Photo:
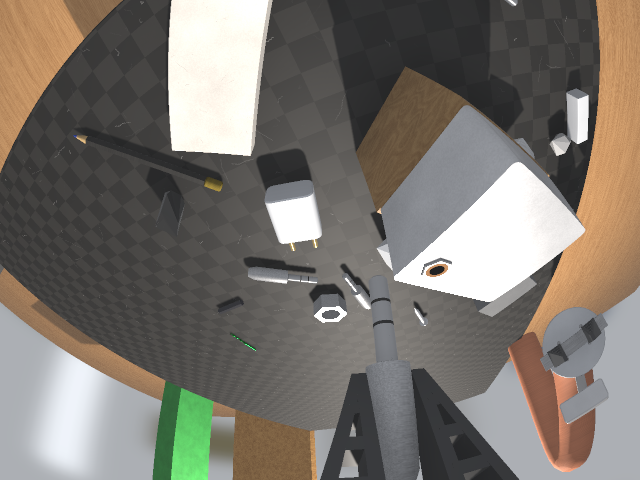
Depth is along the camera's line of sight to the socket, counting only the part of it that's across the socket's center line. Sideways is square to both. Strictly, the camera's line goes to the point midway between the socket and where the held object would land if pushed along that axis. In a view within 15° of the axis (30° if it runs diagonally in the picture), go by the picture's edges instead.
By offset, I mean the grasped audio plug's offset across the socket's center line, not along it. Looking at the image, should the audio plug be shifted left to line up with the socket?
No
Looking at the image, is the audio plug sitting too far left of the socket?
Yes
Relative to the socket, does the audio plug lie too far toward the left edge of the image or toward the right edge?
It lies too far toward the left edge.
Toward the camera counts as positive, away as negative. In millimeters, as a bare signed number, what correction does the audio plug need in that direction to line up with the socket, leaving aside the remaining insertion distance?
-19.9
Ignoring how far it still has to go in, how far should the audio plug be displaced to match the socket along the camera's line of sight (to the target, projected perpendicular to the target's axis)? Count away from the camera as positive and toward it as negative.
+19.9 mm
